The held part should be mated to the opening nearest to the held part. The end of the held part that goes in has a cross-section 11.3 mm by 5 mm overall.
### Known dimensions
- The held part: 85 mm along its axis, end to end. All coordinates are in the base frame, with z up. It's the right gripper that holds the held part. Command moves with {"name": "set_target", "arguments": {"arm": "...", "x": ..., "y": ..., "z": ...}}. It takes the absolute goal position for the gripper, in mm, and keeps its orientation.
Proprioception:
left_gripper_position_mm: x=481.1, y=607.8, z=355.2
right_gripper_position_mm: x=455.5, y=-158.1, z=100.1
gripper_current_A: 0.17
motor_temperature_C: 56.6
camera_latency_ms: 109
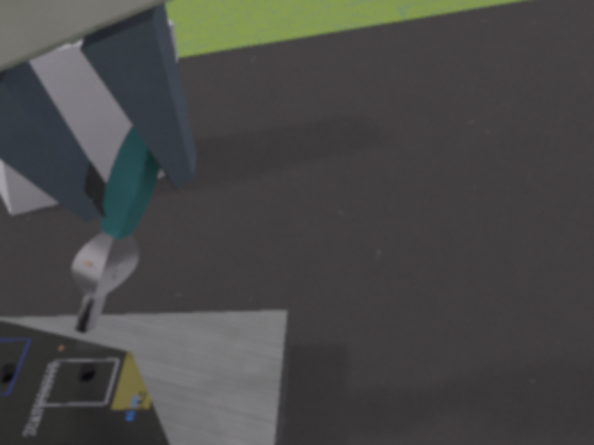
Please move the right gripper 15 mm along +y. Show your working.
Now at x=455.5, y=-158.1, z=100.1
Move by x=0.0, y=15.0, z=0.0
x: 455.5 + 0.0 = 455.5
y: -158.1 + 15.0 = -143.1
z: 100.1 + 0.0 = 100.1
=> {"name": "set_target", "arguments": {"arm": "right", "x": 455.5, "y": -143.1, "z": 100.1}}
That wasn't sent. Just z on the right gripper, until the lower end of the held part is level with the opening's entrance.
{"name": "set_target", "arguments": {"arm": "right", "x": 455.5, "y": -158.1, "z": 87.9}}
